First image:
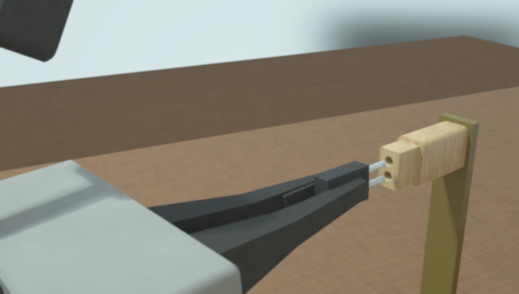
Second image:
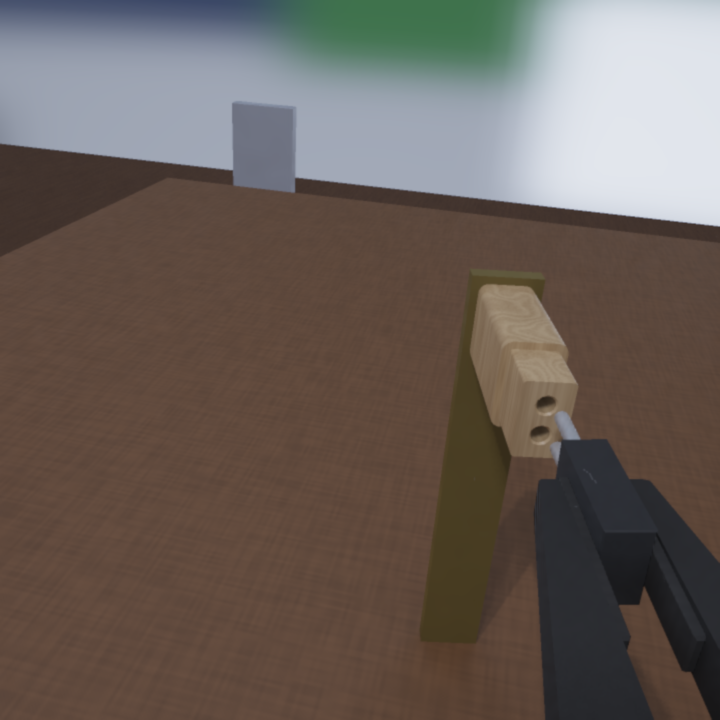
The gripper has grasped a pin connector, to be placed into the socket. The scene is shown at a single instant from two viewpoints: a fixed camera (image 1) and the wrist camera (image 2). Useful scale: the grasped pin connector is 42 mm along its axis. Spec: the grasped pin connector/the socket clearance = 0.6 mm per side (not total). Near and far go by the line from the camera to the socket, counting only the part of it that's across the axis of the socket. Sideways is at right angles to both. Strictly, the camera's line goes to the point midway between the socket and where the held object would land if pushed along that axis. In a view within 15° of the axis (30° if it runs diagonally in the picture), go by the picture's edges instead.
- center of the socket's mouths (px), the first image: [388, 168]
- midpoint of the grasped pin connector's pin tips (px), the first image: [383, 171]
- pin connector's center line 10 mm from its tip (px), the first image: [369, 176]
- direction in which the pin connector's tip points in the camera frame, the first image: [0.79, -0.23, 0.57]
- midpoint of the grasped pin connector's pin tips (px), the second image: [558, 432]
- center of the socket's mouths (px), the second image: [543, 420]
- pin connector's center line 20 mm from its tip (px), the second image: [584, 488]
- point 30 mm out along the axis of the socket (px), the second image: [579, 503]
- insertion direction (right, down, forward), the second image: [0.00, -0.46, 0.89]
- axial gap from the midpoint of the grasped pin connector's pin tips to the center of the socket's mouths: 6 mm
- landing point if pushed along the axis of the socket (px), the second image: [552, 418]
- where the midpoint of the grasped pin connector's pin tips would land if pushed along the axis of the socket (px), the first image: [391, 168]
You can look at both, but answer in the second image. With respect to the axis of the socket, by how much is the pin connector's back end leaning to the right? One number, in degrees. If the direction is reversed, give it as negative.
0
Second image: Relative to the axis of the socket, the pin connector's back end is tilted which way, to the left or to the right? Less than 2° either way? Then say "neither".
neither
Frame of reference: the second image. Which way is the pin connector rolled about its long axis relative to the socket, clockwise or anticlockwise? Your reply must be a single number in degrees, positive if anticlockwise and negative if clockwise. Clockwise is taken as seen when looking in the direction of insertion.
4
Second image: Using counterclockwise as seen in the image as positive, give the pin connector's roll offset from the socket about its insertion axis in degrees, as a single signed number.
4
